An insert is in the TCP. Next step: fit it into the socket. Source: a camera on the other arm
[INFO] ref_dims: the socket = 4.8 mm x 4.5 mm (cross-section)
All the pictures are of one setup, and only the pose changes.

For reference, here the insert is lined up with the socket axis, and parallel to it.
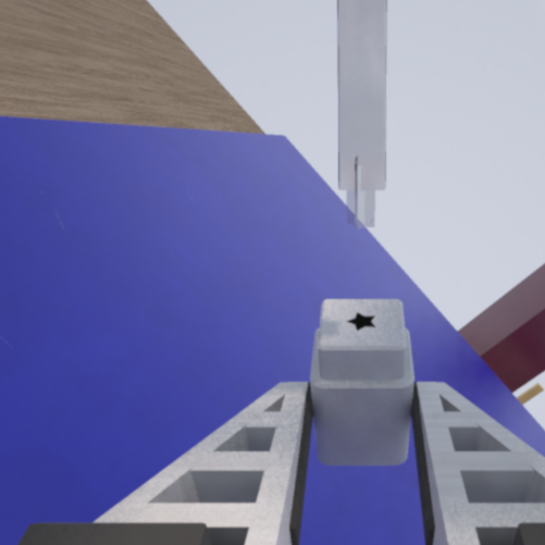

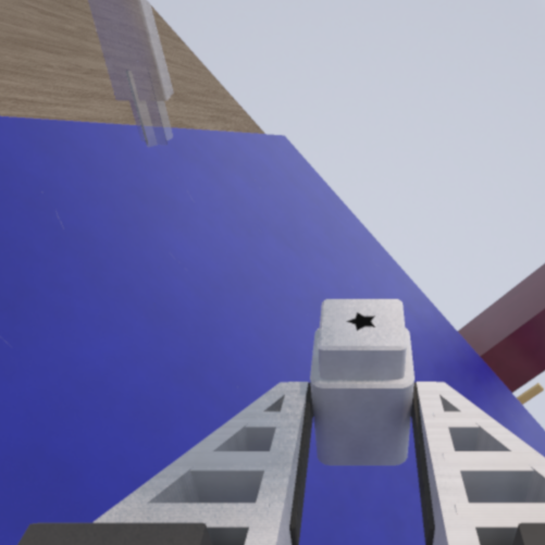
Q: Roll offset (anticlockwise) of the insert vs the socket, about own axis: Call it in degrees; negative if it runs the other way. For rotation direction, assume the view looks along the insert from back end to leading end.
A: -2
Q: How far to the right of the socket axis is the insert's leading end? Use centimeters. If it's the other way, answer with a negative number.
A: -2.40
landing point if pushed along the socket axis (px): [201, 314]

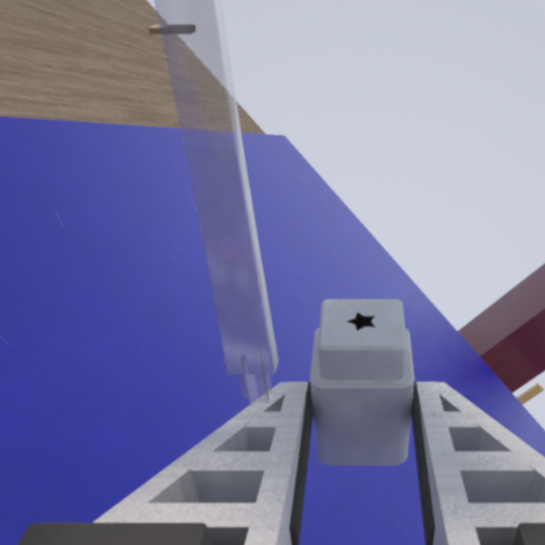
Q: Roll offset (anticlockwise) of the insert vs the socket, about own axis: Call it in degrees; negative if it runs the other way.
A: -2
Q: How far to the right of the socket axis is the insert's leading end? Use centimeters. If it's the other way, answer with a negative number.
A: -1.51
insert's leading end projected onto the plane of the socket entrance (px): [258, 398]

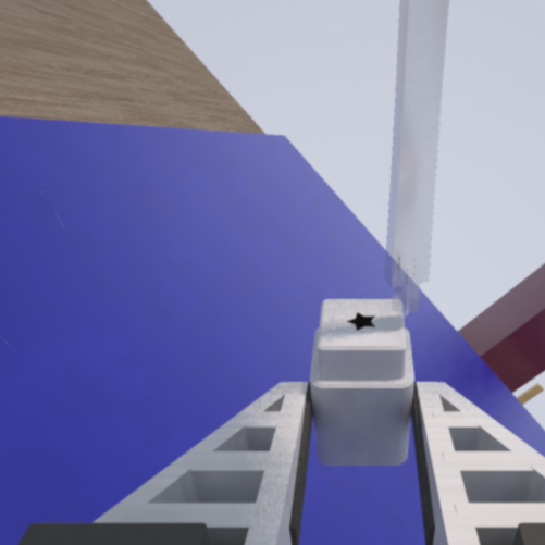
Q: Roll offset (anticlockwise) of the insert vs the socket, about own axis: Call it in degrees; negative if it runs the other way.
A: 17
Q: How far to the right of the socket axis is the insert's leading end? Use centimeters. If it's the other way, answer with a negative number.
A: 0.63
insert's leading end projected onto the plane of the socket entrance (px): [403, 321]
